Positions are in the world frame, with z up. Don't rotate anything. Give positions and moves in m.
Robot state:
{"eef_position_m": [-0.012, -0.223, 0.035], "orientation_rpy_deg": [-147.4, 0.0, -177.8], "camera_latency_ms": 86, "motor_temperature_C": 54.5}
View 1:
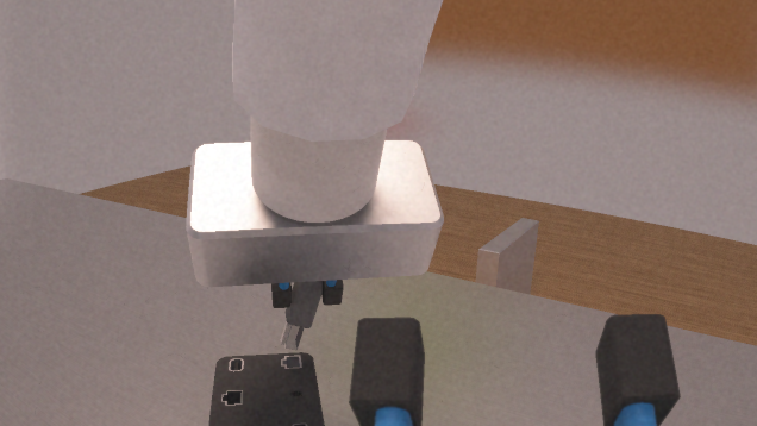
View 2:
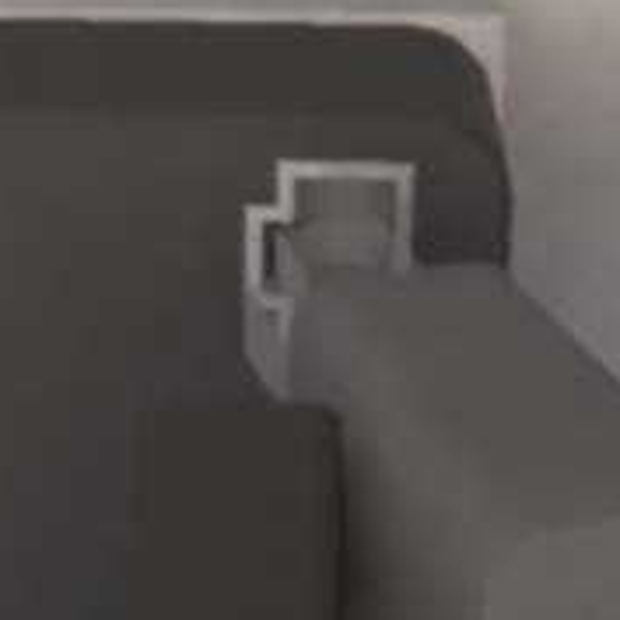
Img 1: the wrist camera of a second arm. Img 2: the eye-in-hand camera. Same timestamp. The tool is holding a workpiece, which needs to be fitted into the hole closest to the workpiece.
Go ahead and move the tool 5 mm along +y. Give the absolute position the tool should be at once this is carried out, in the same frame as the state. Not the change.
[-0.012, -0.218, 0.035]
